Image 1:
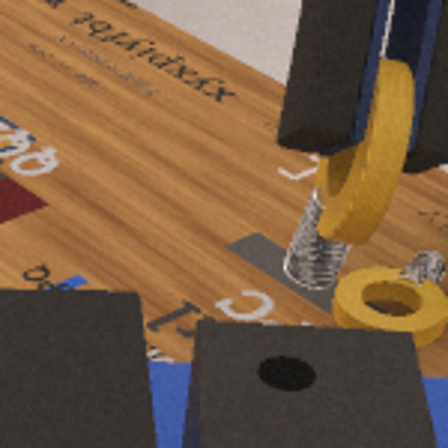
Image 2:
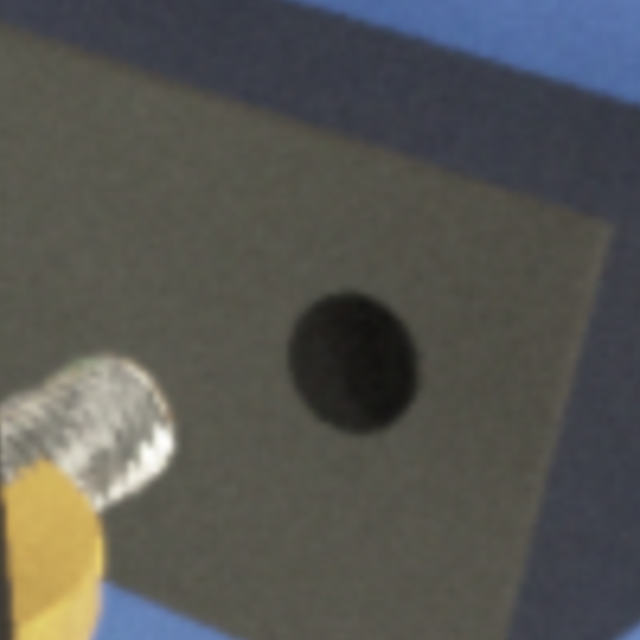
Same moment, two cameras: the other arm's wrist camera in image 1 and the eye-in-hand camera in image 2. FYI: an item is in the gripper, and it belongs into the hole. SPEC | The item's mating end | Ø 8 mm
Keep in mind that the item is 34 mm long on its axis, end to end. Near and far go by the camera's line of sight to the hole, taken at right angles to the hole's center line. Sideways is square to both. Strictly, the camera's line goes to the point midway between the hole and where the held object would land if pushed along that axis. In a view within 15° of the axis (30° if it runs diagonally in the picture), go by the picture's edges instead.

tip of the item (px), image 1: [308, 273]
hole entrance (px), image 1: [286, 373]
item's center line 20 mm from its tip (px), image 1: [357, 159]
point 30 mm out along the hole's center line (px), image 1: [315, 202]
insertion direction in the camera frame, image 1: [-0.04, 0.76, 0.65]
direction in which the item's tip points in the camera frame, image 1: [-0.22, 0.67, 0.71]
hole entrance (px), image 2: [352, 363]
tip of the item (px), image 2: [121, 417]
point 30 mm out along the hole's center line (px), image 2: [95, 482]
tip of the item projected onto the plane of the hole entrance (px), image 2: [295, 341]
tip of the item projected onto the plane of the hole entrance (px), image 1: [288, 389]
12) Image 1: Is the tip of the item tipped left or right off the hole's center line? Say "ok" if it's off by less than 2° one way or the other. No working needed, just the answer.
left
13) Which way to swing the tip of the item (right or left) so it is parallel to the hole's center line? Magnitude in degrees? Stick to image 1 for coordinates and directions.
11.2° right
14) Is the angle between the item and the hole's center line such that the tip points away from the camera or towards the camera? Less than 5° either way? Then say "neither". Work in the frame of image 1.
neither
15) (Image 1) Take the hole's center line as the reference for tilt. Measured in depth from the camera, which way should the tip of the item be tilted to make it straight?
Toward the camera
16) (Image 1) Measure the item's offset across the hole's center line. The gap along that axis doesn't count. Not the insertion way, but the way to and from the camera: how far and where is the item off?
4 mm too close to the camera
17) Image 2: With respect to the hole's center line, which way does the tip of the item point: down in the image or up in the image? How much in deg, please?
4.1° up
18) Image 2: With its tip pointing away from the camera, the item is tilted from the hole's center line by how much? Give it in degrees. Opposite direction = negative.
-11.1
